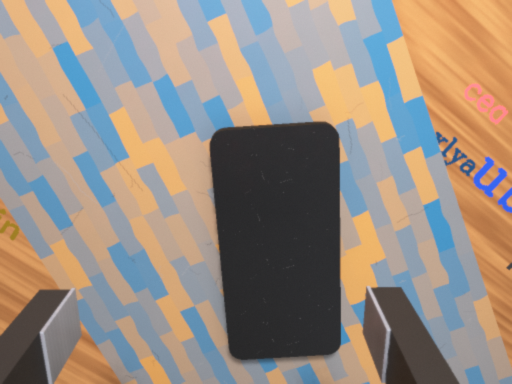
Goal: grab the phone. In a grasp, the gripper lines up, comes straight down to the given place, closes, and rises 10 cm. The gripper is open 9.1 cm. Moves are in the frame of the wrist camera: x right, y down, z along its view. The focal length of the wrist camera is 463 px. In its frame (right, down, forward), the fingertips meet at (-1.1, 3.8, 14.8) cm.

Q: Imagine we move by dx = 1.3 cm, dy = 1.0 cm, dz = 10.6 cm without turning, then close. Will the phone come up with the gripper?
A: No

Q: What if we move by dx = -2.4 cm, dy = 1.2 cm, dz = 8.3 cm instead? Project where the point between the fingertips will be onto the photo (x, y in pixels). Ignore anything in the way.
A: (185, 292)

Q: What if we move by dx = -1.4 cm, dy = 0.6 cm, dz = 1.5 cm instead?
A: (185, 315)

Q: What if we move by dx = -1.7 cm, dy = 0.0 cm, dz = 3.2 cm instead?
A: (183, 289)

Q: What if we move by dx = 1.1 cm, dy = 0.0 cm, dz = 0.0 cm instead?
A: (257, 310)
